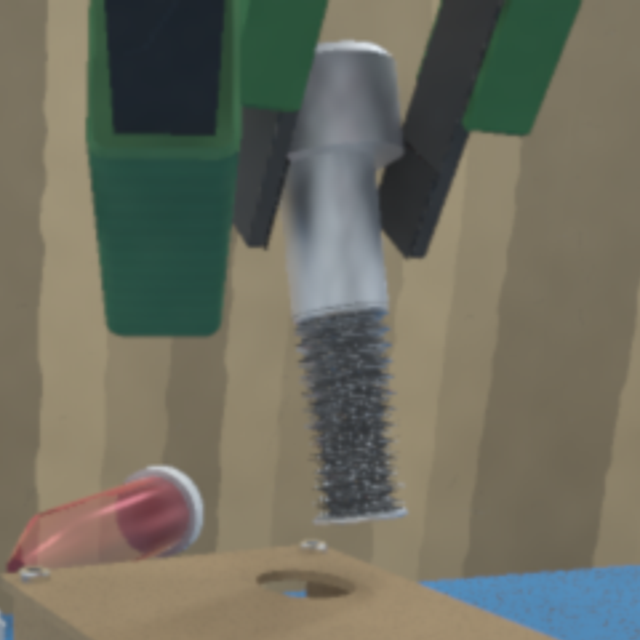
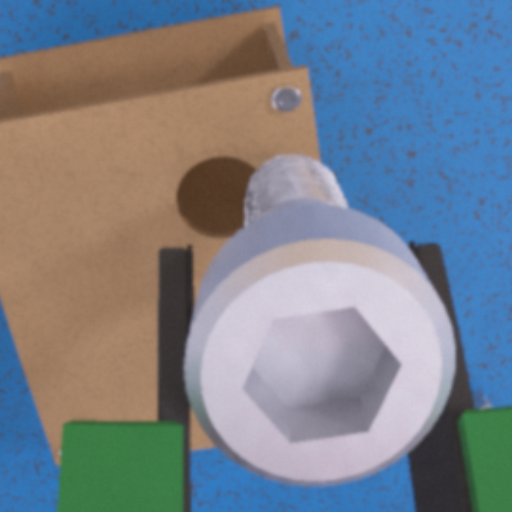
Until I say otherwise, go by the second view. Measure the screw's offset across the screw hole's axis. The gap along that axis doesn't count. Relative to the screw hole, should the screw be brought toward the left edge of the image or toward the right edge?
It should be brought toward the left edge.
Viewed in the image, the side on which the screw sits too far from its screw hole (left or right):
Right
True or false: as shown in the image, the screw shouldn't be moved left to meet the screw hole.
False
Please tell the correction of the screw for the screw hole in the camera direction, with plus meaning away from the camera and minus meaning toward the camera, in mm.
+2 mm
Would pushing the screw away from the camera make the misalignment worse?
No
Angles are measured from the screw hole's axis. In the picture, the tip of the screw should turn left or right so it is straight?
left
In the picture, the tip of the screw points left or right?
right
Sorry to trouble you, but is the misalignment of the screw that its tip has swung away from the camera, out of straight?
Yes
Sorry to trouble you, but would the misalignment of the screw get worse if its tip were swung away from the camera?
Yes
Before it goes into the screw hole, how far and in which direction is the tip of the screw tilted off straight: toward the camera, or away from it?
15° away from the camera
